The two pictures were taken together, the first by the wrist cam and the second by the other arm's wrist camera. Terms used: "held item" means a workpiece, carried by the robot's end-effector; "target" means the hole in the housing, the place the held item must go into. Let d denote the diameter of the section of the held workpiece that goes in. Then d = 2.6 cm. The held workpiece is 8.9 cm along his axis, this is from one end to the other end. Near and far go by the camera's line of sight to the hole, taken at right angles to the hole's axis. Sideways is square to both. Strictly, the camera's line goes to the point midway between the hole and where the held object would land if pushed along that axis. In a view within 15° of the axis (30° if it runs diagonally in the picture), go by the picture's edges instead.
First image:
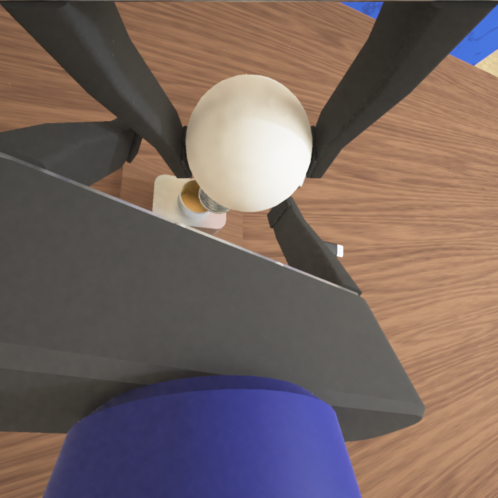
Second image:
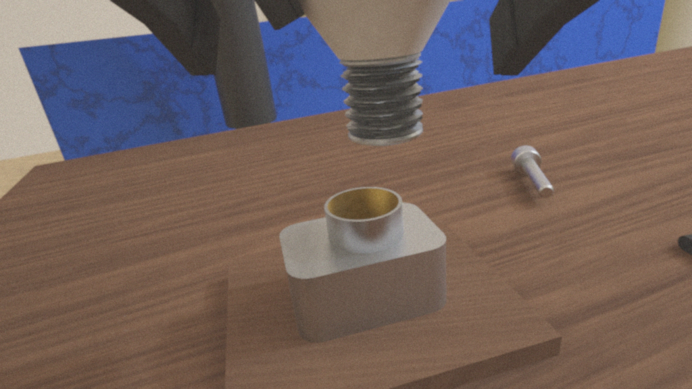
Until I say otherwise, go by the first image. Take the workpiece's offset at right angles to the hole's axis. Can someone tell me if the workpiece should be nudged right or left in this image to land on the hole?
It should be nudged left.
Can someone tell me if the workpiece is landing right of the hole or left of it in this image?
It's landing right of it.
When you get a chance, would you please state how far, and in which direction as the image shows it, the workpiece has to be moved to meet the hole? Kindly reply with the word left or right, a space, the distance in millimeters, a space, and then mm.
left 11 mm
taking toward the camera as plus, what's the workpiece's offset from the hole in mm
+7 mm
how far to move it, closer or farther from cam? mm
farther, 7 mm
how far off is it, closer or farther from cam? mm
closer, 7 mm
